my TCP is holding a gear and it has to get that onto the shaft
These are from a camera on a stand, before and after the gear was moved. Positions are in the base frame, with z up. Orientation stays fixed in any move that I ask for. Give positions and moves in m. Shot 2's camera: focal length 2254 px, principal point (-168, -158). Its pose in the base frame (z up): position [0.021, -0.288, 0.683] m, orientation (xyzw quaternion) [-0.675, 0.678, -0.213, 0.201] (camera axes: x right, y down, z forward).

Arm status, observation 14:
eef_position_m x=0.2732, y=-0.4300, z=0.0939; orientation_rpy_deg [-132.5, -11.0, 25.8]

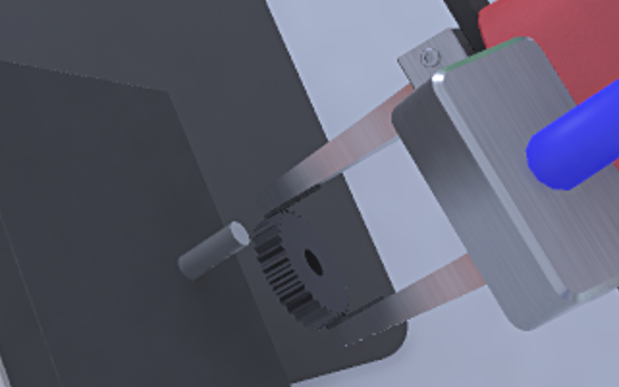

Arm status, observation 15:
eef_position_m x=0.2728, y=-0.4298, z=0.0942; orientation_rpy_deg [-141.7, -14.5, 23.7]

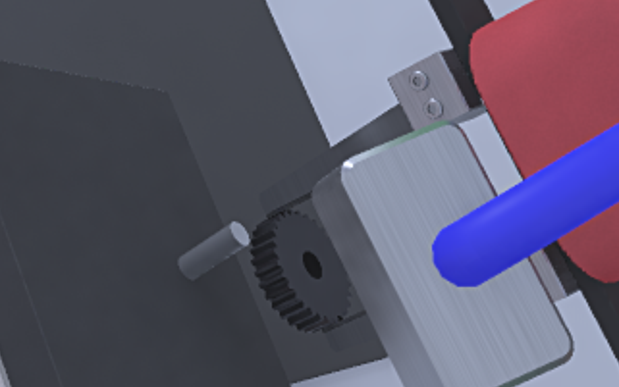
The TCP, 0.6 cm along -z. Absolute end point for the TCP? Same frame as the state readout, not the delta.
x=0.2728, y=-0.4298, z=0.0882
